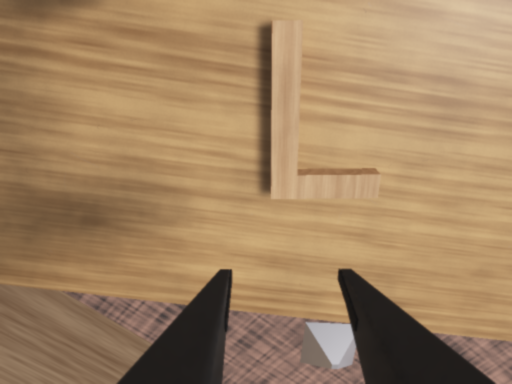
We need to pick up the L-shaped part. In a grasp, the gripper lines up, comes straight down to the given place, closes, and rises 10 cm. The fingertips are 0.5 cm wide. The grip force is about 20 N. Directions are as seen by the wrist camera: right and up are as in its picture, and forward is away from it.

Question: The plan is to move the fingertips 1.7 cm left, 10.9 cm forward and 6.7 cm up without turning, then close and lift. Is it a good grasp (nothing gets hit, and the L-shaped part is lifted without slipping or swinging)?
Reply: No
